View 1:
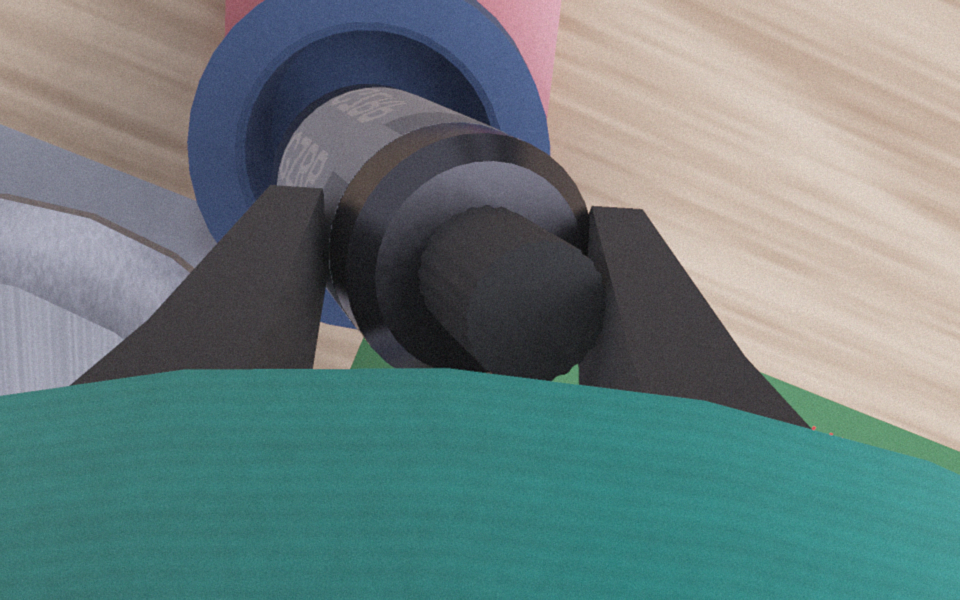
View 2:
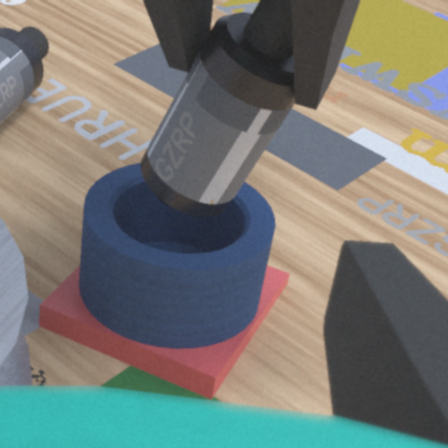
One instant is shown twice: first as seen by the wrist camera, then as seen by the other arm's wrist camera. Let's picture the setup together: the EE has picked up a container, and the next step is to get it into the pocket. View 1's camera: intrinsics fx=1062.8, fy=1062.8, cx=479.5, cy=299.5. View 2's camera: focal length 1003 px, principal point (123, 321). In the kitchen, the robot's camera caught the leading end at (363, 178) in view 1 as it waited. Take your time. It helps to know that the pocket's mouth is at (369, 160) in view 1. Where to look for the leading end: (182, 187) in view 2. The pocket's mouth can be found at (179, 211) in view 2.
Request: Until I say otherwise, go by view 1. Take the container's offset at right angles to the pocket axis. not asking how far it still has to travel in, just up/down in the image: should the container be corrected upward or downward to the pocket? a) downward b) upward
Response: b
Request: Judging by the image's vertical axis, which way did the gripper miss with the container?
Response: Down
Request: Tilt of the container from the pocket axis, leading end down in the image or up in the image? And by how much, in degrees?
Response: 0 deg
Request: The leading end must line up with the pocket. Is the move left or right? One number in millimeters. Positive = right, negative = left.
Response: 0.0
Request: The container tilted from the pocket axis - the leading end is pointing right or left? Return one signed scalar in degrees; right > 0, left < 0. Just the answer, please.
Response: -20
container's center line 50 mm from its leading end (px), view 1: (522, 301)
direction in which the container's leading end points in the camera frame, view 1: [-0.34, -0.29, 0.89]
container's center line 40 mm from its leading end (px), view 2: (265, 46)
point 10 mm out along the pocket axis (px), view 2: (184, 174)
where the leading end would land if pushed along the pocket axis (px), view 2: (178, 212)
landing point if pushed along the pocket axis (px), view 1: (369, 166)
